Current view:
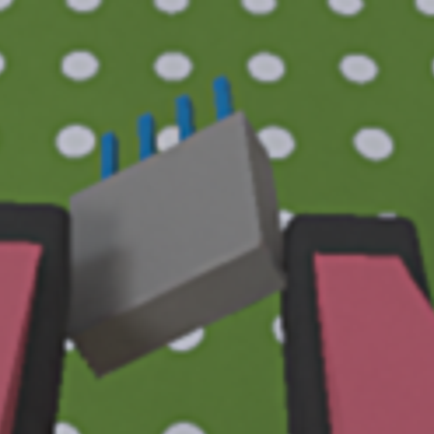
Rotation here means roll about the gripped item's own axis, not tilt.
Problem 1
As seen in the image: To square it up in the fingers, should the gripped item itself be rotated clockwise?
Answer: Yes

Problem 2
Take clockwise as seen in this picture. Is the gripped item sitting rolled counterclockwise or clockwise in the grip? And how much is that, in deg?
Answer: 30 deg counterclockwise
